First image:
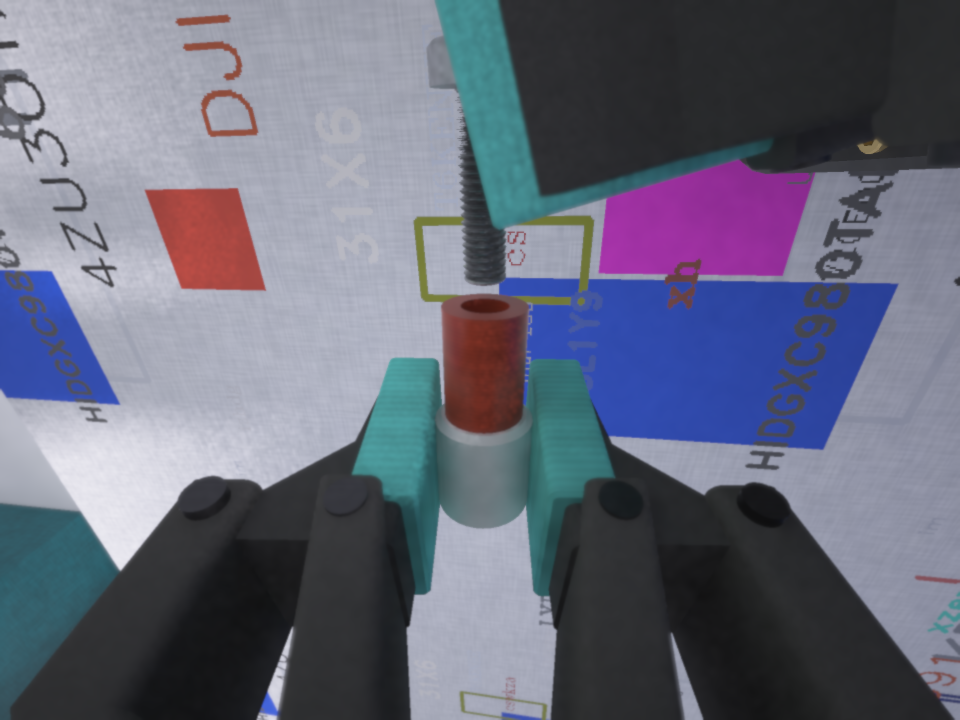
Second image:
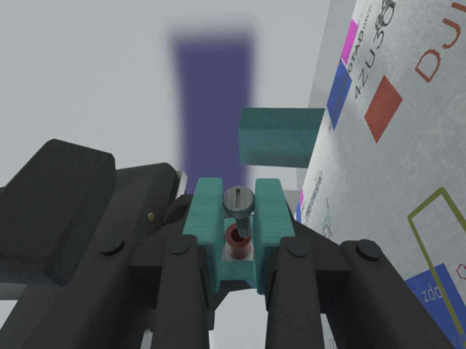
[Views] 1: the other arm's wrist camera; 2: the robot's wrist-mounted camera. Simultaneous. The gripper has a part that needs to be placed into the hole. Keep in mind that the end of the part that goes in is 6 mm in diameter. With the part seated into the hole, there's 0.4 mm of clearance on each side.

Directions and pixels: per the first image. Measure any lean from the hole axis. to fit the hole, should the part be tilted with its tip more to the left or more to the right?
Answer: left
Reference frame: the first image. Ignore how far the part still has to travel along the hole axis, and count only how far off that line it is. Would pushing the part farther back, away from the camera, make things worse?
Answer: Yes
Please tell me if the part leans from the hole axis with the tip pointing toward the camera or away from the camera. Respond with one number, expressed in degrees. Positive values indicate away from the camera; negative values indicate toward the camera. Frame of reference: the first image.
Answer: 5.7
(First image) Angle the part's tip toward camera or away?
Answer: toward
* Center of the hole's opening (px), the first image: [485, 305]
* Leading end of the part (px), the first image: [485, 278]
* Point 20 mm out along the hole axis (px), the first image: [486, 137]
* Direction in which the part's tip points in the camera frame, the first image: [0.03, 0.86, 0.51]
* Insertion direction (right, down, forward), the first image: [-0.01, 0.91, 0.42]
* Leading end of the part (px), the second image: [245, 232]
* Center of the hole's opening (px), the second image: [238, 234]
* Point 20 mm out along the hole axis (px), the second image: [236, 213]
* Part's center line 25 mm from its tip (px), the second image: [238, 200]
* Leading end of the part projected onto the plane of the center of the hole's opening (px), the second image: [245, 234]
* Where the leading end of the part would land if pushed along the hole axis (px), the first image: [484, 298]
